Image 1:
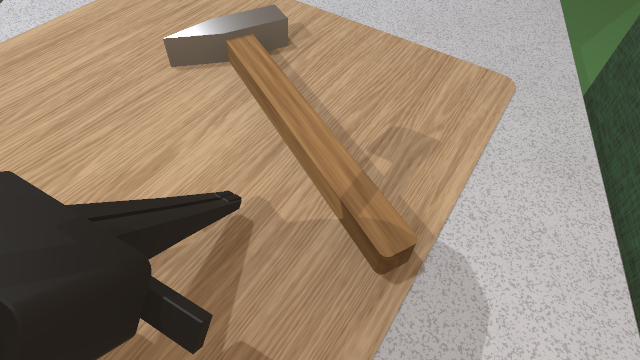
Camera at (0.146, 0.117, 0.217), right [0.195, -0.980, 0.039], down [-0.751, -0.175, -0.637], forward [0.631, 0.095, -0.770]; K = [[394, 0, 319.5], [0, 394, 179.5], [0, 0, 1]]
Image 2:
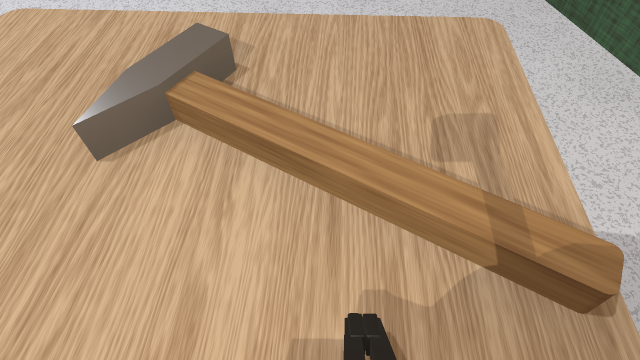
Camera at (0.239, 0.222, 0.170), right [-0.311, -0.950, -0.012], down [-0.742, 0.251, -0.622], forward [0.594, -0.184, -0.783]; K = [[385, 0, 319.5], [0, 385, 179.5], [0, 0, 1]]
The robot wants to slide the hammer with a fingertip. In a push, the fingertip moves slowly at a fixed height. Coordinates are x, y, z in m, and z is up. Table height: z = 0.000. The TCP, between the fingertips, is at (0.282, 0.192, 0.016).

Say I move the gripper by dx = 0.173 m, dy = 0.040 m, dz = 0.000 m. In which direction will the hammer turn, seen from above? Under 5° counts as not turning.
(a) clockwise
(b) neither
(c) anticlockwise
c
